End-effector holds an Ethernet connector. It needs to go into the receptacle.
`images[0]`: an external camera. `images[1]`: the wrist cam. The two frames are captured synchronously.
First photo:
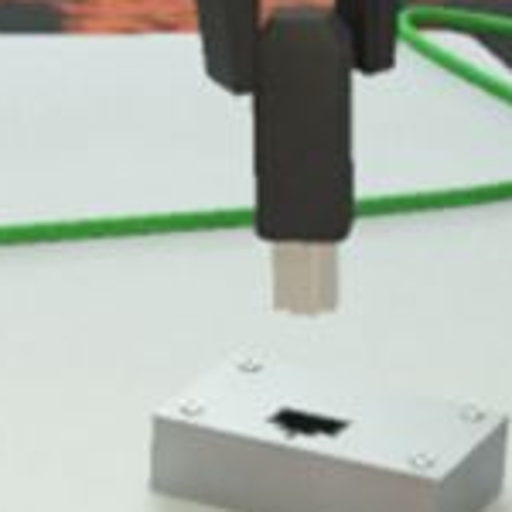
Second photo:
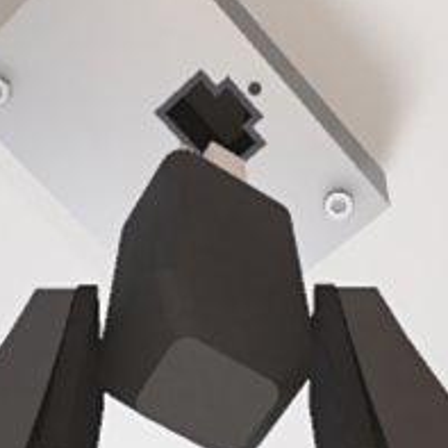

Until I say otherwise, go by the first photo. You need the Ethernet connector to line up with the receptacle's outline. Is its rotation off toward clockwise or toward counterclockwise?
It's off toward counterclockwise.
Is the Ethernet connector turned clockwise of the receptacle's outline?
No.
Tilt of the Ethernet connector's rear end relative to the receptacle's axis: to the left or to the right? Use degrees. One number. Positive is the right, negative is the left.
-5
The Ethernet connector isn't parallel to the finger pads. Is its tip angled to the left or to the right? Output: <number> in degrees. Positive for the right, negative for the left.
0
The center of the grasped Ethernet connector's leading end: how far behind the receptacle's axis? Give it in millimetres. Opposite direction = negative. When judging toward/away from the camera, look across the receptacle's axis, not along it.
+1
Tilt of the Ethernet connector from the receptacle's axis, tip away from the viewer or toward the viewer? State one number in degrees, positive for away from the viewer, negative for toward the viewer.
+2
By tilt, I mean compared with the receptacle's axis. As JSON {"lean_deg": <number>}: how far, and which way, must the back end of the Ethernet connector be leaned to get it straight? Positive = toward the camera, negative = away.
{"lean_deg": -2}
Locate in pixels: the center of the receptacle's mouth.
(308, 422)
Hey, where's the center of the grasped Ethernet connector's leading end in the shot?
(306, 305)
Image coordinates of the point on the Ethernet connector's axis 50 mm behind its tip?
(301, 48)
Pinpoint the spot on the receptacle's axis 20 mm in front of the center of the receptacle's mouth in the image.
(315, 322)
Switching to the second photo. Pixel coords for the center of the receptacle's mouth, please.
(210, 127)
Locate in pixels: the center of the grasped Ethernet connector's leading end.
(205, 186)
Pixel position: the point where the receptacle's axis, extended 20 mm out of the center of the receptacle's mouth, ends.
(198, 169)
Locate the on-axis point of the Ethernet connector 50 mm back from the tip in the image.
(206, 362)
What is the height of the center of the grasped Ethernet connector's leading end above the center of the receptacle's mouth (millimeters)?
23 mm
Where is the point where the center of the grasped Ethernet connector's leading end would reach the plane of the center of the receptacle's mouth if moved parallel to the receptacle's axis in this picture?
(219, 136)
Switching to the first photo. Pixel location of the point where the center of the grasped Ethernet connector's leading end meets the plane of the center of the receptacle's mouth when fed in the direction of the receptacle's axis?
(299, 420)
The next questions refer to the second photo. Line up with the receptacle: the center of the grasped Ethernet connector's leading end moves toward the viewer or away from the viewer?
toward
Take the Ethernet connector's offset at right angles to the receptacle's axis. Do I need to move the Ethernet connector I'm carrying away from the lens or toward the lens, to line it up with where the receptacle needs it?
I need to move it toward the lens.
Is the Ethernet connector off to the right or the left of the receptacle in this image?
The right
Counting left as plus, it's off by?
-2 mm
